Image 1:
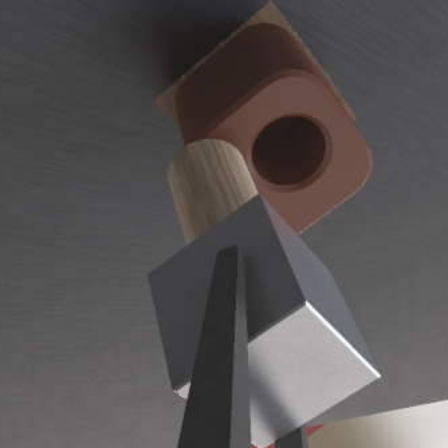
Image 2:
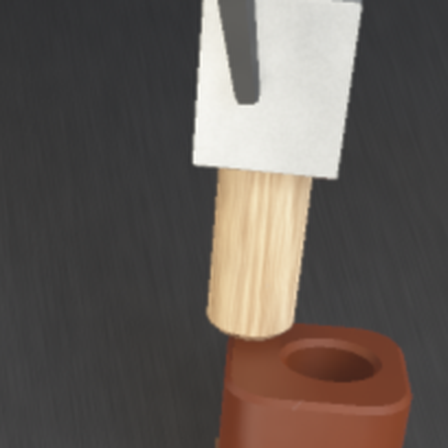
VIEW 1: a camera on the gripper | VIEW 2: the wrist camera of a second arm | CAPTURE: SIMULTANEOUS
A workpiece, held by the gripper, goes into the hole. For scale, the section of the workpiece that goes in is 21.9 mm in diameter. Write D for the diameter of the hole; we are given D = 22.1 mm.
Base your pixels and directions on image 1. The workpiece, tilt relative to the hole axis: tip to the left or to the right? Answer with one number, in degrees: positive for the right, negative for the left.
-2
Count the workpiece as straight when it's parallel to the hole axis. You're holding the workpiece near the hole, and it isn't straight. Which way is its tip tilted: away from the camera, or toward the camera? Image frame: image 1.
toward
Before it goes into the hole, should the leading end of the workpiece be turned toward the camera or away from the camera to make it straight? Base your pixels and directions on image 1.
away
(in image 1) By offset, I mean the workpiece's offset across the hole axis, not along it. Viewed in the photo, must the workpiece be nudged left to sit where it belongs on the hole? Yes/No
No
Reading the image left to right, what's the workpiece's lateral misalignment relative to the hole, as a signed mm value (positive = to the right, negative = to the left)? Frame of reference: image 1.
-24.0 mm
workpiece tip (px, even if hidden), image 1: [205, 169]
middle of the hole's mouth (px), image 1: [290, 154]
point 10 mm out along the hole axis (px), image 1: [298, 171]
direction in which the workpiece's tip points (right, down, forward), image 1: [-0.25, -0.69, 0.68]
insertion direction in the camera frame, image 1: [-0.21, -0.65, 0.73]
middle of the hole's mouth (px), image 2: [330, 359]
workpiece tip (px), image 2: [249, 323]
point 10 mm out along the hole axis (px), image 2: [335, 321]
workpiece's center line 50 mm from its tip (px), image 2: [270, 125]
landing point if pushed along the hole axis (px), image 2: [248, 329]
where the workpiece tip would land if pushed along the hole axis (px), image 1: [204, 166]
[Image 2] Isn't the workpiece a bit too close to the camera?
No
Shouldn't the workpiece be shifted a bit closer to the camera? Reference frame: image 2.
Yes
